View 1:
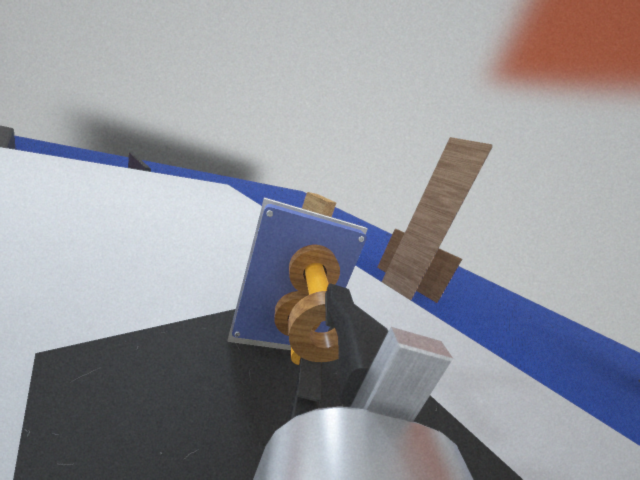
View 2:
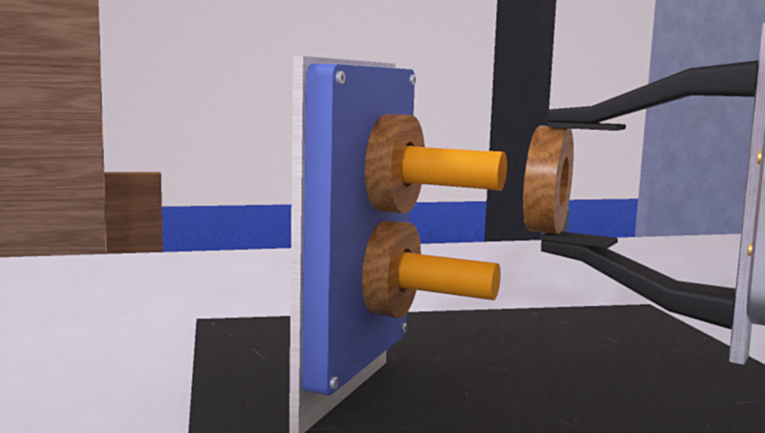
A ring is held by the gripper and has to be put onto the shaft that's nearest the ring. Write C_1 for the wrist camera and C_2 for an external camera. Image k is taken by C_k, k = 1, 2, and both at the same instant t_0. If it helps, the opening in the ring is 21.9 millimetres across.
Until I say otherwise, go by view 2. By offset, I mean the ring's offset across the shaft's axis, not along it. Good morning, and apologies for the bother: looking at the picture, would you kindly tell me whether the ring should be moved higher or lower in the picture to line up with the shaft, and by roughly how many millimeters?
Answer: Higher, by 2 mm
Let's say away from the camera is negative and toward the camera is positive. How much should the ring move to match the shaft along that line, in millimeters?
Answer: -1 mm
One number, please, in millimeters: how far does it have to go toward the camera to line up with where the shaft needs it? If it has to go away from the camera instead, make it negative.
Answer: -1 mm
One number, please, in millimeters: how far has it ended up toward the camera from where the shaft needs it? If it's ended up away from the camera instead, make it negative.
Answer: +1 mm
